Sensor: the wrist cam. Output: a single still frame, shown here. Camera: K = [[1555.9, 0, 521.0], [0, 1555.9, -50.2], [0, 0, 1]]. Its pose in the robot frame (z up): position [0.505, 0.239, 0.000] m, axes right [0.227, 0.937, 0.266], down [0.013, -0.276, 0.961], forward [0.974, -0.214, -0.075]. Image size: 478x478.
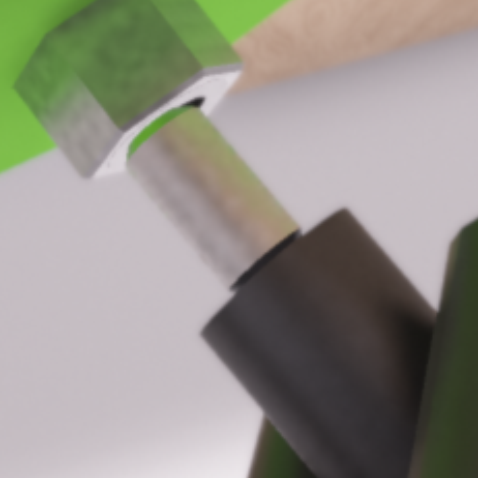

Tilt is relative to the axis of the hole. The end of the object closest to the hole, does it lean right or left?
It leans left.

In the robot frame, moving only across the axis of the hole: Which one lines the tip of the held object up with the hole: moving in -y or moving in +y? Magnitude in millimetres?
3 mm -y

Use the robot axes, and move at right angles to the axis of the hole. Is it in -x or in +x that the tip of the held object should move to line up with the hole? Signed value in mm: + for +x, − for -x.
+11

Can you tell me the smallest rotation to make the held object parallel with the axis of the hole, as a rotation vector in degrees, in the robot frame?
[2, -1, 0]

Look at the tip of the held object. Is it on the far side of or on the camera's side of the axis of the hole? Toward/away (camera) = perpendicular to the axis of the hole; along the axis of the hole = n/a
camera's side

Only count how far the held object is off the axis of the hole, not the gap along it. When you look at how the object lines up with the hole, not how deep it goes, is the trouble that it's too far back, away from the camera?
No

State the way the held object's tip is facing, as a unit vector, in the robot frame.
[-0.02, -0.45, -0.89]
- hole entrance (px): [168, 123]
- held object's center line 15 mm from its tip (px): [319, 323]
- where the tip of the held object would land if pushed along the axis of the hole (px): [132, 100]
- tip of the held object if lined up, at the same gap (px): [187, 148]
